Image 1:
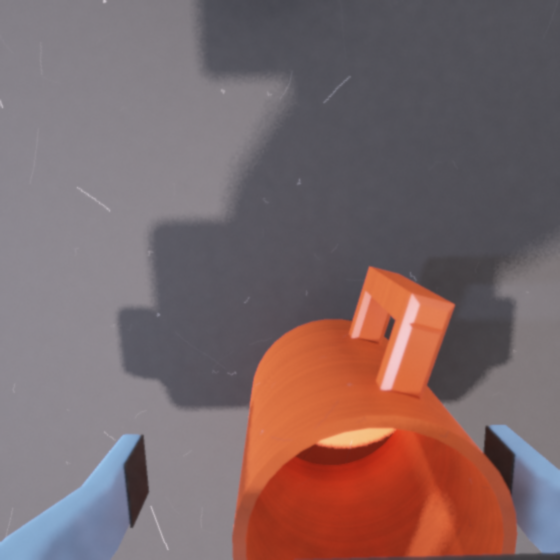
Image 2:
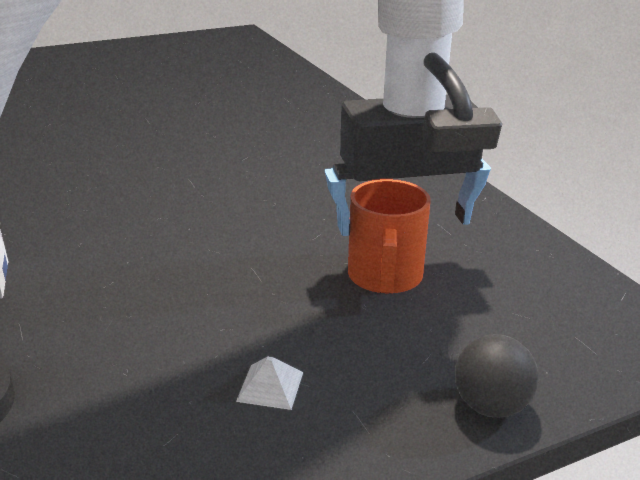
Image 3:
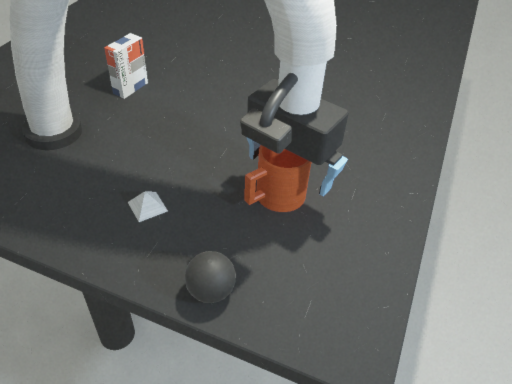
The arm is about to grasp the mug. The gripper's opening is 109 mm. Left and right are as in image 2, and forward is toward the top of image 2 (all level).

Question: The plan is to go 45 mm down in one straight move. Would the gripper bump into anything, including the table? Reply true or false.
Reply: true
